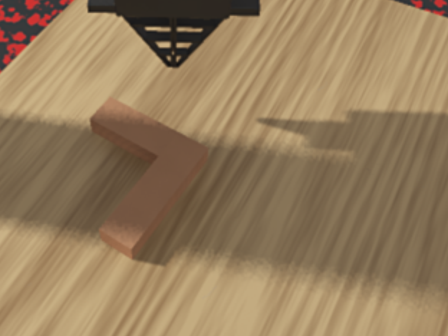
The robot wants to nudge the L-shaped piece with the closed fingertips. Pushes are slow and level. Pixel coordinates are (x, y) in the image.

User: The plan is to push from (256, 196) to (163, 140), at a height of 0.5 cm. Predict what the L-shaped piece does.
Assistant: It slides, and turns counterclockwise by about 35° (seen from above).
